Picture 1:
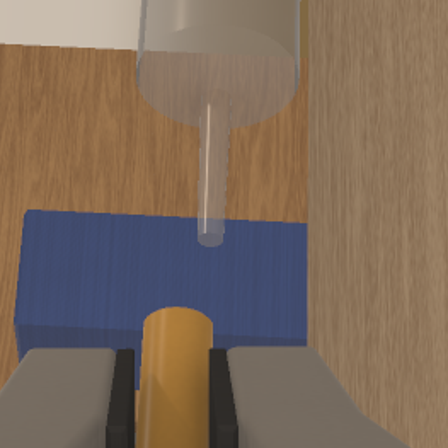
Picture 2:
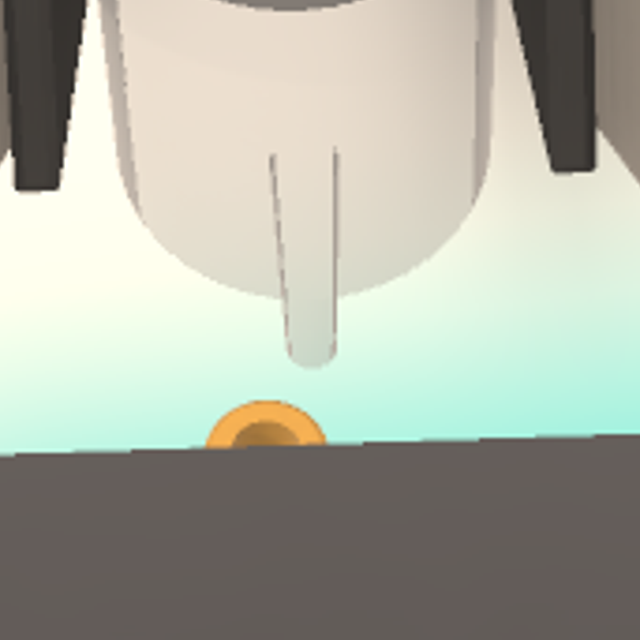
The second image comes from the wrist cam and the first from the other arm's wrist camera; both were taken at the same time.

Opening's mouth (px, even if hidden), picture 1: [178, 322]
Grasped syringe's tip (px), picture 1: [210, 239]
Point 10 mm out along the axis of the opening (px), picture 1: [182, 247]
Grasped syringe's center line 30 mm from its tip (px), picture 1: [218, 39]
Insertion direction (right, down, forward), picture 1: [-0.07, 0.87, -0.50]
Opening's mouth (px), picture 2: [266, 454]
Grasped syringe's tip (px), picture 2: [311, 345]
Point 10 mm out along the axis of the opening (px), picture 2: [261, 377]
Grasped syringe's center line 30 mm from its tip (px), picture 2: [300, 69]
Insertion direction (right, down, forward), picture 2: [0.06, 0.64, 0.76]
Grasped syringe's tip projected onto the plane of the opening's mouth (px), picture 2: [315, 438]
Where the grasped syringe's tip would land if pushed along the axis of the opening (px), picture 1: [206, 327]
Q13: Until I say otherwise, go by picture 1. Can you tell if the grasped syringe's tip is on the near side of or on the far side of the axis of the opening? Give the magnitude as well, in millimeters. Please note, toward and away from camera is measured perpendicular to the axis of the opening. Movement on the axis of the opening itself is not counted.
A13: Far side, 0.8 mm
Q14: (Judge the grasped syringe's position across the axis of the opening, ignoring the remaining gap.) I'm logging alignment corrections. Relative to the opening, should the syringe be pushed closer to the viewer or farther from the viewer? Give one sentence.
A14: It should be pushed closer to the viewer.
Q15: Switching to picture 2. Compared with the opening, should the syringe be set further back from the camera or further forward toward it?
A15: Further forward
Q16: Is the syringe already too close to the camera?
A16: No
